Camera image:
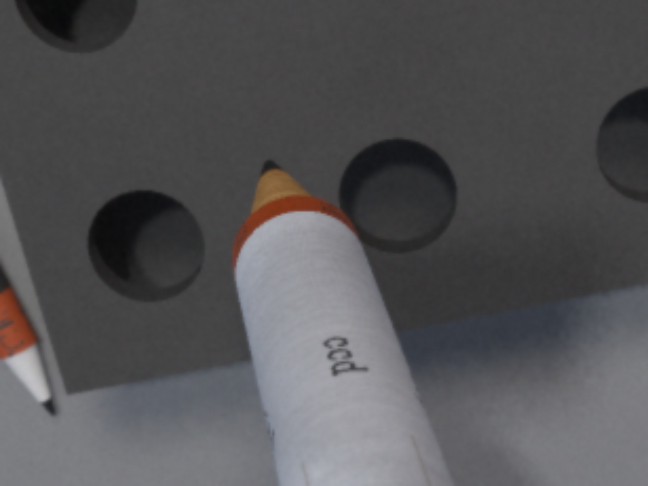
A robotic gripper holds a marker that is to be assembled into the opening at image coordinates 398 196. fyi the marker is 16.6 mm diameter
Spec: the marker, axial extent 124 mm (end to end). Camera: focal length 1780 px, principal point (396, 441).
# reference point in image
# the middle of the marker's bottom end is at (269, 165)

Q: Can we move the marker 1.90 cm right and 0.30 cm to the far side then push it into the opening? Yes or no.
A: No. Tilt the marker's rear end 10° left and 4° to the near side, pivoting on its leading end. Then make that move, and guide it straight in.
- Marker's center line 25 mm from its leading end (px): (289, 232)
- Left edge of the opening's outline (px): (339, 189)
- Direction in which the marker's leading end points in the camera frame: [-0.17, -0.49, 0.86]
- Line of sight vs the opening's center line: 17°
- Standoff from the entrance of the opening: 0.22 cm
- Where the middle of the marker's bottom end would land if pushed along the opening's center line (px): (270, 161)
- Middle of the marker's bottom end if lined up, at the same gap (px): (398, 201)
